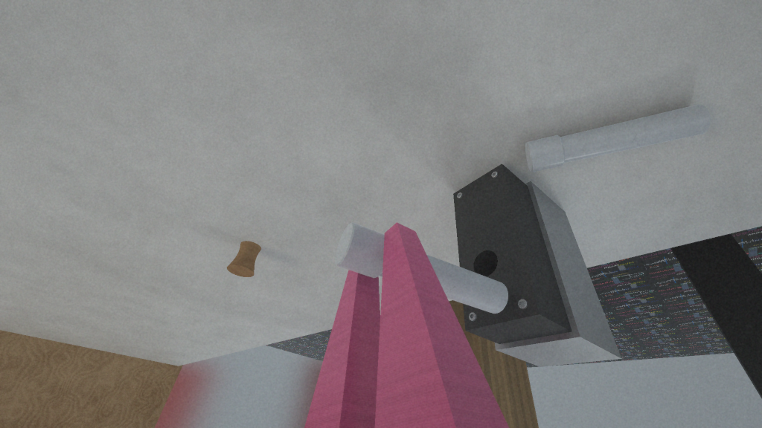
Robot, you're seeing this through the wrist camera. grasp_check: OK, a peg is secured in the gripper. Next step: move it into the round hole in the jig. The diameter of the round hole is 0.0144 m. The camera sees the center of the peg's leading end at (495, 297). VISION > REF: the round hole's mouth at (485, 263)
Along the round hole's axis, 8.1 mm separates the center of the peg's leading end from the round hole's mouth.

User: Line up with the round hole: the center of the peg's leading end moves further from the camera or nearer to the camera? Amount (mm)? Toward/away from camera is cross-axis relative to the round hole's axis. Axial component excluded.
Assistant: further, 21.1 mm

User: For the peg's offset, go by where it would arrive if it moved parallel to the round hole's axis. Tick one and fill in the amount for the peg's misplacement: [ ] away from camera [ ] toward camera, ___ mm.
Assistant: Toward camera, 21.1 mm

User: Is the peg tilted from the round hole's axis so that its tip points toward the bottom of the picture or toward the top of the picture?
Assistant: up

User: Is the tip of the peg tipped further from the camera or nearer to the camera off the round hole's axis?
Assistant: nearer

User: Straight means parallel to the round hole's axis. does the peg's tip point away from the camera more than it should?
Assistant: no
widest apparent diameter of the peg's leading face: 32 px
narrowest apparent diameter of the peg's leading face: 24 px
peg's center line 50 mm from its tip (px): (396, 262)
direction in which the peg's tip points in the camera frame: [0.88, 0.36, 0.31]
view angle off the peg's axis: 47°
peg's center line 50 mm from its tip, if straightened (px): (412, 254)
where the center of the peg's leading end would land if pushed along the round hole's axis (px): (506, 302)
